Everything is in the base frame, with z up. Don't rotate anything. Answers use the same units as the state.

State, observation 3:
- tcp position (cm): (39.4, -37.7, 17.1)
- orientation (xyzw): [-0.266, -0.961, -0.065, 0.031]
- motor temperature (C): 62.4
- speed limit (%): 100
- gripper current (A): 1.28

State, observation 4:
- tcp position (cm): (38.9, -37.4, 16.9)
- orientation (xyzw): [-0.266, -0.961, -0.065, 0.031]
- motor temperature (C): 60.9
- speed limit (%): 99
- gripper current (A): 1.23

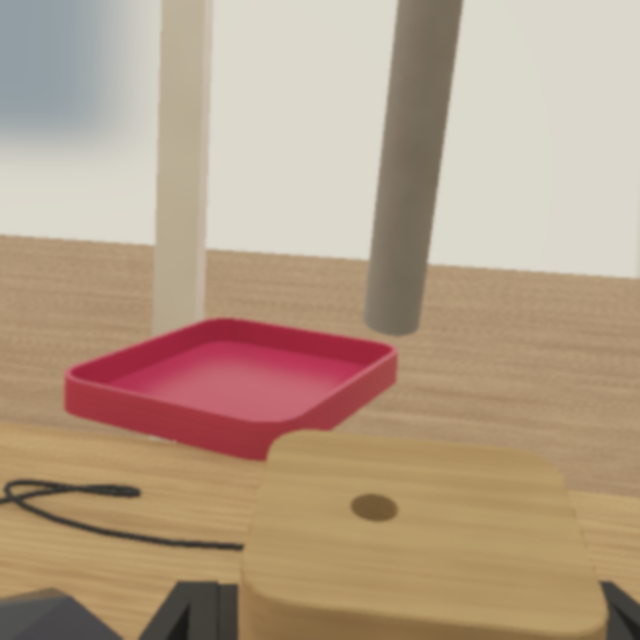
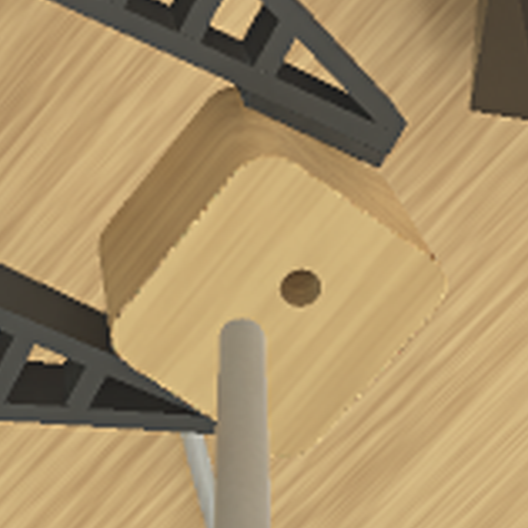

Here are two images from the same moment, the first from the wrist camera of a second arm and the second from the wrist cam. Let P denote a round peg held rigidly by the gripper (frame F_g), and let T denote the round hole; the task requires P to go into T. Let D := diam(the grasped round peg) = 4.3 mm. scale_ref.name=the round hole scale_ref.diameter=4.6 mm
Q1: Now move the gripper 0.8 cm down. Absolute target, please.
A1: (38.9, -37.4, 16.1)

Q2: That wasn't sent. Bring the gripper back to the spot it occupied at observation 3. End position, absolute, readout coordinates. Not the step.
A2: (39.4, -37.7, 17.1)
